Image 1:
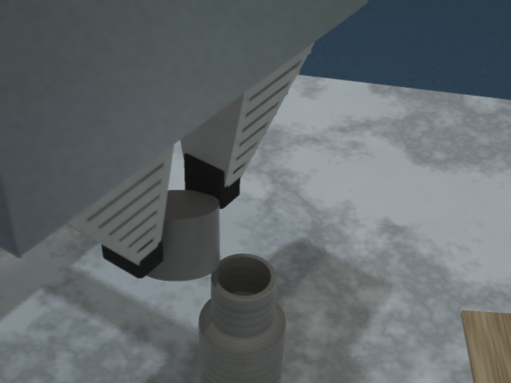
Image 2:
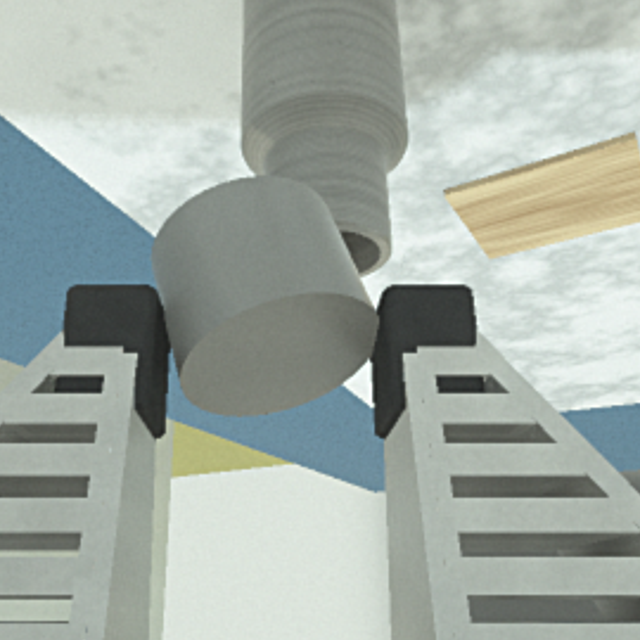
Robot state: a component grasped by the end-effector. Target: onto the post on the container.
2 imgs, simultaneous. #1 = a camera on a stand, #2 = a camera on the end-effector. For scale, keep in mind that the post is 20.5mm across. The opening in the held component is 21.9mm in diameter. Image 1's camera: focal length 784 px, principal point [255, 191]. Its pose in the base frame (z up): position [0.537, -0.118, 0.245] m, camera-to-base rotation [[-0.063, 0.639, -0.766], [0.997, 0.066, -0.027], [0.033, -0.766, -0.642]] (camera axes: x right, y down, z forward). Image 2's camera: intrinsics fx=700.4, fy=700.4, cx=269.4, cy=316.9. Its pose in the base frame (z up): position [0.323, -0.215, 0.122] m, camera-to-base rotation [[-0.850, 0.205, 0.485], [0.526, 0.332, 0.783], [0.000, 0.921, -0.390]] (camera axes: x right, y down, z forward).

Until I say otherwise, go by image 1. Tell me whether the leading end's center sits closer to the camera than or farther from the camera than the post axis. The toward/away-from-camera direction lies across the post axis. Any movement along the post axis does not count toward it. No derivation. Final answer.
Closer

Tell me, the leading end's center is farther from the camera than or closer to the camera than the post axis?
Closer

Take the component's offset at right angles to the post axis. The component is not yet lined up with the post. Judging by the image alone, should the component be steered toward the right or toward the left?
Toward the right

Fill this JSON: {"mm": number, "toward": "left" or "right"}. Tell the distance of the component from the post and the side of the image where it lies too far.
{"mm": 20.1, "toward": "left"}

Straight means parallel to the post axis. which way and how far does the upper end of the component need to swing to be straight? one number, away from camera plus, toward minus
-21°

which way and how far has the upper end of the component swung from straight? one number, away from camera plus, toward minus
+21°
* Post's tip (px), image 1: [243, 275]
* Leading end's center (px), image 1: [178, 263]
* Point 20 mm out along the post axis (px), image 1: [245, 228]
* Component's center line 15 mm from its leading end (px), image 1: [177, 217]
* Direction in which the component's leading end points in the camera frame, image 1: [-0.01, 0.94, 0.33]
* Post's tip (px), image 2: [328, 256]
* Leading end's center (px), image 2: [242, 245]
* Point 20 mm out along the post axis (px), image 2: [332, 376]
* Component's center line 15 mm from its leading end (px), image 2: [273, 332]
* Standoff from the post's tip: 6.4 mm
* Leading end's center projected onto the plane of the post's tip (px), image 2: [243, 205]
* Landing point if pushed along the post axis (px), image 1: [178, 278]
